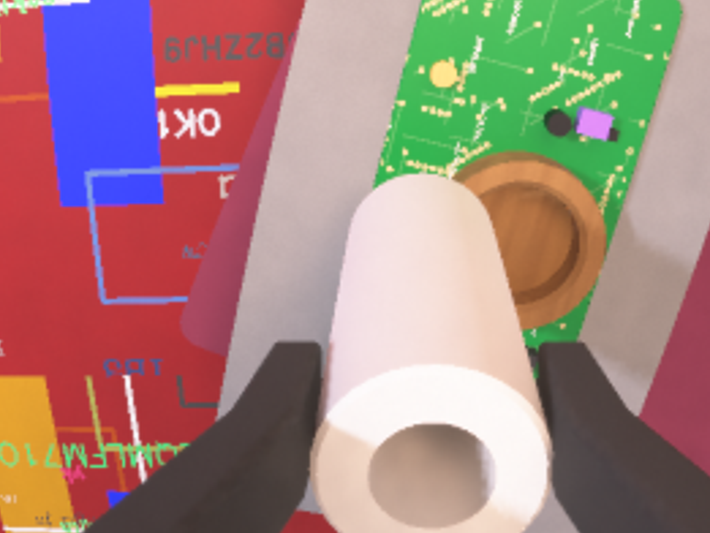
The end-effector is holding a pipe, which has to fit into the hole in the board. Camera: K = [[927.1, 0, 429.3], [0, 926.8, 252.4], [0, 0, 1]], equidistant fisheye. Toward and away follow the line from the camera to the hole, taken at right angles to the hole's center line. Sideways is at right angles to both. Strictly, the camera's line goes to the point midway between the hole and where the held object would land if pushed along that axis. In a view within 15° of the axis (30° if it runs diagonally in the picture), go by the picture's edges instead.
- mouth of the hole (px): [519, 249]
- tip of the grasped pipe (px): [421, 243]
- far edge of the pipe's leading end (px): [446, 305]
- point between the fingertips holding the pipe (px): [429, 385]
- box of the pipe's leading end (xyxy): [348, 173, 493, 310]
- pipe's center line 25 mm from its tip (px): [423, 279]
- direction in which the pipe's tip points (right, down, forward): [-0.02, -0.34, 0.94]
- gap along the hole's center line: 32 mm
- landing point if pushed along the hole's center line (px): [413, 207]
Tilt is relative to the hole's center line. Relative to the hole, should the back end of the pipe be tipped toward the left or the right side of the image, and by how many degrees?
Toward the right side, 3.3 degrees
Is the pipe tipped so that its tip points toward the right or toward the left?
Its tip points toward the right.
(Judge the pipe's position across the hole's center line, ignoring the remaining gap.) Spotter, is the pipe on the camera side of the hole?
Yes
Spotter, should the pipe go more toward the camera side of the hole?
No
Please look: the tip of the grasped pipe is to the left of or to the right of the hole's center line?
left
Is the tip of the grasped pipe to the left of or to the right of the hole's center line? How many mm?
25 mm left
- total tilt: 3.4°
